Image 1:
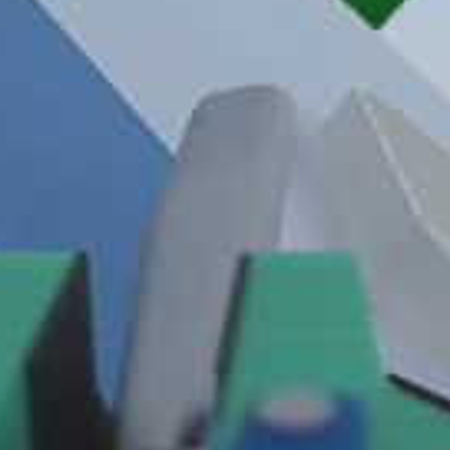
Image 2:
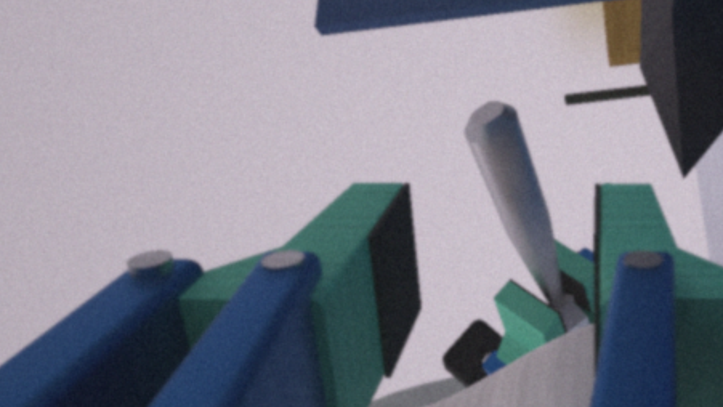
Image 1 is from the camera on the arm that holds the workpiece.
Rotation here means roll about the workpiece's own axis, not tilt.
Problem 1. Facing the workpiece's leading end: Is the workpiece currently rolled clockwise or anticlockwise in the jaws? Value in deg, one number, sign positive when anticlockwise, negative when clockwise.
-12
